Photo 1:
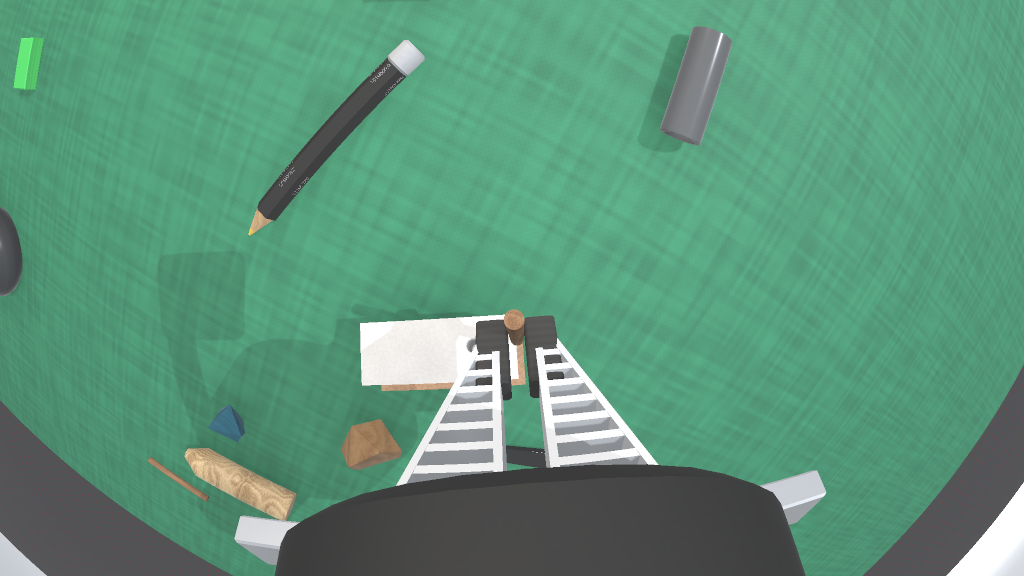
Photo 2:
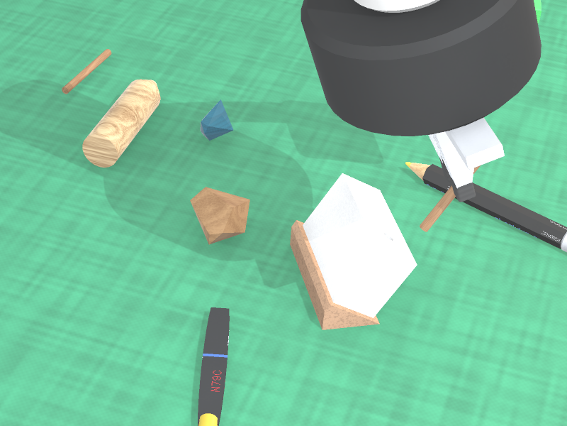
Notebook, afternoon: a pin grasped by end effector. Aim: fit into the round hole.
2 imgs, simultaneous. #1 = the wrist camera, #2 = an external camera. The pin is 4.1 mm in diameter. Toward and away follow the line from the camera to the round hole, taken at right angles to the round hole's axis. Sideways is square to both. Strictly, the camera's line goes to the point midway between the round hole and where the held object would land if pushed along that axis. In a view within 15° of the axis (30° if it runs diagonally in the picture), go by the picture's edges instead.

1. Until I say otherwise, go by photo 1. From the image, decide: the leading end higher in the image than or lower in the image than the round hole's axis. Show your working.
Leading end at (517,339), round hole at (473,345)
Gap along the axis ≈ 17.1 mm
Pushed straight in, it lands at (517,343)
Its miss has a component of 2.7 px toward the top of the picture
Scale that way ≈ 2.89 px/mm
Offset = 2.7 / 2.89 = 0.9 mm
So: Higher

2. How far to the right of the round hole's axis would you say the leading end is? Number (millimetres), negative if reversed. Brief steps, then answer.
Leading end at (517,339), round hole at (473,345)
Gap along the axis ≈ 17.1 mm
Pushed straight in, it lands at (517,343)
Its miss has a component of 44.1 px right
Scale that way ≈ 2.9 px/mm
Offset = 44.1 / 2.9 = 15.2 mm
So: 15.2

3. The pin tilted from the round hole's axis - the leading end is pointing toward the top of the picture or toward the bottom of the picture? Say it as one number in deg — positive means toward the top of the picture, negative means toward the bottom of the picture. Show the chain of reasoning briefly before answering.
Leading end at (517,339)
30 mm back along its center line: (515,329)
If it were straight, that would be at (516,328)
The difference has a component of 0.4 px toward the bottom of the picture
At about 4.11 px/mm, that's 0.4 / 4.11 = 0.1 mm
Its tail end leans asin(0.1 / 30) = 0° that way
So: 0
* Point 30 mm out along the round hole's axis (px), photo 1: (462,338)
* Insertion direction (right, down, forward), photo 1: [0.03, 0.20, 0.98]
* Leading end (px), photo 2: (423,228)
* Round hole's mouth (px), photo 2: (389,236)
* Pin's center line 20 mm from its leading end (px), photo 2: (452,193)
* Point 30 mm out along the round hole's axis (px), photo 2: (430,185)
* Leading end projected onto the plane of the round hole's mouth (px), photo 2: (399,257)
